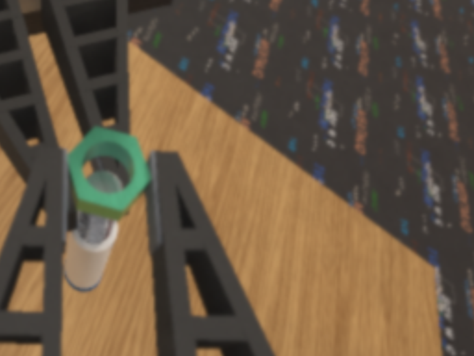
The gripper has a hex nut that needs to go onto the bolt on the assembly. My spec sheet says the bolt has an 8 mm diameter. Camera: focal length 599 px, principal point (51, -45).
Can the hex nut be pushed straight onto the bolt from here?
Yes. It's lined up and straight, so slide it straight on.
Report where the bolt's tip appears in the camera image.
(102, 190)
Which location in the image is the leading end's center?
(105, 179)
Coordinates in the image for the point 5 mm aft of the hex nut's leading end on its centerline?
(107, 170)
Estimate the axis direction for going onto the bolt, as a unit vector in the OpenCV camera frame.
[-0.01, 0.62, 0.78]
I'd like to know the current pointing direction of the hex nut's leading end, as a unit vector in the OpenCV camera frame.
[-0.01, 0.62, 0.78]
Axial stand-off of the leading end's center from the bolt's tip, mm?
5.9 mm
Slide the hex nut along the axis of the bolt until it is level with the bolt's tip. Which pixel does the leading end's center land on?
(102, 190)
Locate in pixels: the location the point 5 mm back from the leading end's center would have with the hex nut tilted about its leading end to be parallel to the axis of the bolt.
(107, 170)
